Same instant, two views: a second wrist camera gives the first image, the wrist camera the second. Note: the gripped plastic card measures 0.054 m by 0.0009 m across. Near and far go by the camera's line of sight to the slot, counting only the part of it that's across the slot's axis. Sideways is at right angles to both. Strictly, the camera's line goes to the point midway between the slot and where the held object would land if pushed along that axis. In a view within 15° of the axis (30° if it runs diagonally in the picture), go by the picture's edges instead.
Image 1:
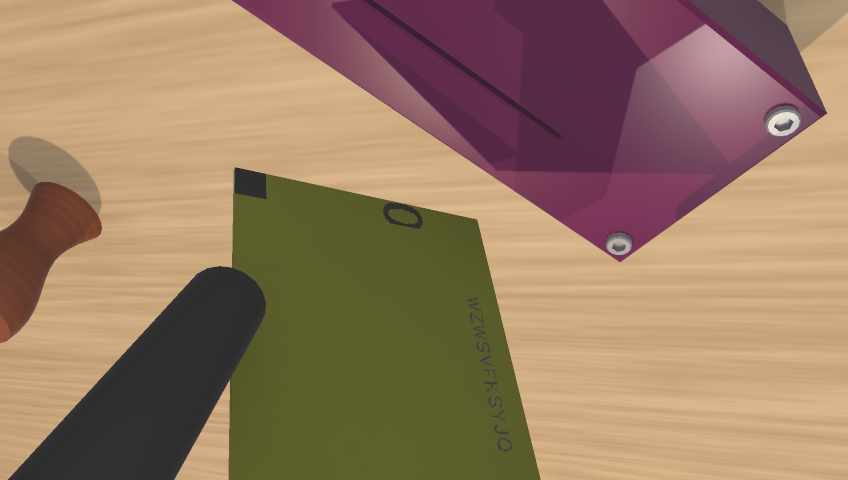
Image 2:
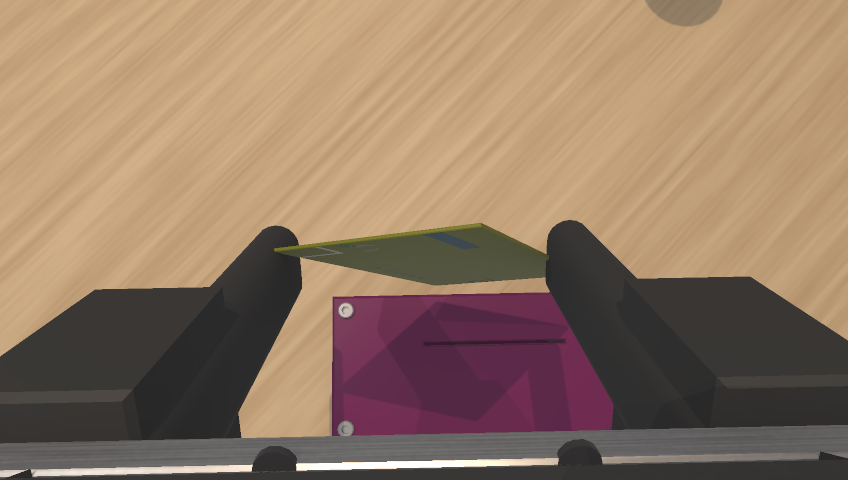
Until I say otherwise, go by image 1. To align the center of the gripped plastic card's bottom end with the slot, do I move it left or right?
Right

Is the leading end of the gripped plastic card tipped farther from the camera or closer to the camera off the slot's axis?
Closer

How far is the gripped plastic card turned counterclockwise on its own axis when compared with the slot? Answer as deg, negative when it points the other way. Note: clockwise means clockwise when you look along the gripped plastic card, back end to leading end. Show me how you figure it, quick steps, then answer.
Across its leading end, its midline runs from (242, 169) to (471, 218)
Matched to the slot, that would run from (242, 169) to (471, 218)
So it's rolled about 0°
=> 0

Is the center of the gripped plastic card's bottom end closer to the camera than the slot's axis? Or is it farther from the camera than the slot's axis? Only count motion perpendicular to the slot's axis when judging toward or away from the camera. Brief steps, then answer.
Leading end at (368, 196), slot at (459, 66)
Gap along the axis ≈ 25.7 mm
Pushed straight in, it lands at (403, 130)
Its miss has a component of 82.4 px farther from the camera
Scale that way ≈ 3.89 px/mm
Offset = 82.4 / 3.89 = 21.2 mm
=> Farther

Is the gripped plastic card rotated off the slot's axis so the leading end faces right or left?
Left

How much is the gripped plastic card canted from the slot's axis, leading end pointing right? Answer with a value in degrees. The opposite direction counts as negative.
-27
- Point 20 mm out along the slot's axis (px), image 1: (437, 114)
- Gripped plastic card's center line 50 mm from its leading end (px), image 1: (401, 445)
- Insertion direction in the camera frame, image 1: [0.24, -0.66, 0.71]
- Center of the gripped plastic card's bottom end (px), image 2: (505, 279)
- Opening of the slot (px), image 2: (494, 342)
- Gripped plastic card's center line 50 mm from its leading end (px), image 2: (440, 260)
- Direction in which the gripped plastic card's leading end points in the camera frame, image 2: [0.47, 0.15, 0.87]
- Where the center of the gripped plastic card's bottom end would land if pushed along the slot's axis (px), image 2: (496, 286)

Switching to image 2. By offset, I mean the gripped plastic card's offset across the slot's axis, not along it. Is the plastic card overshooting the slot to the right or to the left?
right

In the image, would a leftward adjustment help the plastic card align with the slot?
Yes
